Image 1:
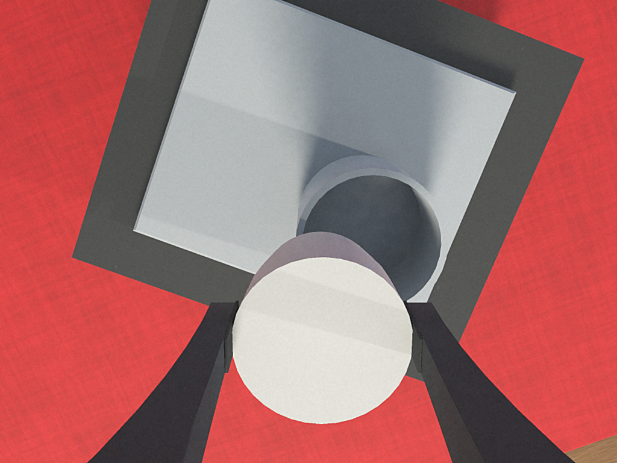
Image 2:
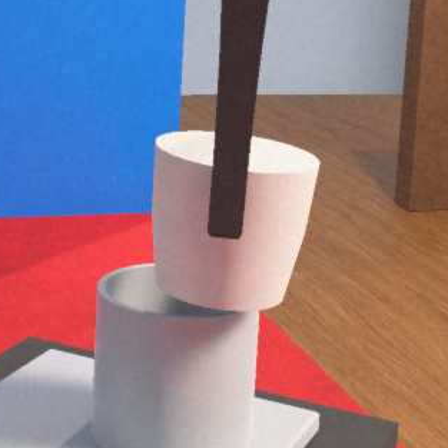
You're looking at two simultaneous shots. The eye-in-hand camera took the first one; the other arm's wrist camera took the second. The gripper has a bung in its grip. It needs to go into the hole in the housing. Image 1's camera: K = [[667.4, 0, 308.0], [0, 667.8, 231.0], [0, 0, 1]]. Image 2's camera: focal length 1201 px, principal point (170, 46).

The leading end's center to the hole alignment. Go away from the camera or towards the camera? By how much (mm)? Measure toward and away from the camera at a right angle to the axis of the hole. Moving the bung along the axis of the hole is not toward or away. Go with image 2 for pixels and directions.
away, 13 mm
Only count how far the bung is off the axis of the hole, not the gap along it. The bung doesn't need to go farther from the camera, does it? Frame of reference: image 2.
Yes, it does.
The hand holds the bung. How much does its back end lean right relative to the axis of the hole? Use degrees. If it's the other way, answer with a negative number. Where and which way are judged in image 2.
4
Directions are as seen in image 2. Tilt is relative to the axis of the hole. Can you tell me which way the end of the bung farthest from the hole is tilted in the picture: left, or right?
Right
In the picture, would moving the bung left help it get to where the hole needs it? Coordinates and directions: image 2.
Yes
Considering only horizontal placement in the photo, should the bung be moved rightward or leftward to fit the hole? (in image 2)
It should be moved leftward.
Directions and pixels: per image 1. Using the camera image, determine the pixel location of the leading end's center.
(319, 288)
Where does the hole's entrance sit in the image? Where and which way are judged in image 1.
(371, 244)
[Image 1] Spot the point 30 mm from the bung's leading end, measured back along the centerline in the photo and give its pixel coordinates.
(322, 341)
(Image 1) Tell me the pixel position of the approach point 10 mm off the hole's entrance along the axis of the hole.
(375, 253)
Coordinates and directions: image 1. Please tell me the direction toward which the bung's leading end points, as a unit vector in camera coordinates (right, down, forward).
[0.00, -0.27, 0.96]
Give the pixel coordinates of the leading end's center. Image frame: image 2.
(219, 286)
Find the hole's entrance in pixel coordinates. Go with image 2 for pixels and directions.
(178, 288)
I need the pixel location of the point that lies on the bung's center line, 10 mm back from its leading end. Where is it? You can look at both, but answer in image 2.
(225, 243)
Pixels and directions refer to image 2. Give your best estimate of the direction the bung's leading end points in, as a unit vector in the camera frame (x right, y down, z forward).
[-0.12, 0.98, 0.14]
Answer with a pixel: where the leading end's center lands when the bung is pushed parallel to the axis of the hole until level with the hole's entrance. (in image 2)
(217, 311)
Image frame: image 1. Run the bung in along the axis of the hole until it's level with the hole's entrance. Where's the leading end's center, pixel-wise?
(319, 281)
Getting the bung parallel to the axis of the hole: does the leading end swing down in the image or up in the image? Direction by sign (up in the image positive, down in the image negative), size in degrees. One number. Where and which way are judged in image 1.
-4
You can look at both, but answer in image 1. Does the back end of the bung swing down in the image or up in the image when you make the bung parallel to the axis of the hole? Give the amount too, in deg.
up, 4°
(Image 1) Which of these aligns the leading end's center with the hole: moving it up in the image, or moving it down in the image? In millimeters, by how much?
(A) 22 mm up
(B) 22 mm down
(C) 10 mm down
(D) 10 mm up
D
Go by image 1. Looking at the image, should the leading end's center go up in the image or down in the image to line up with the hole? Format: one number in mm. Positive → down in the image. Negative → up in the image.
-10
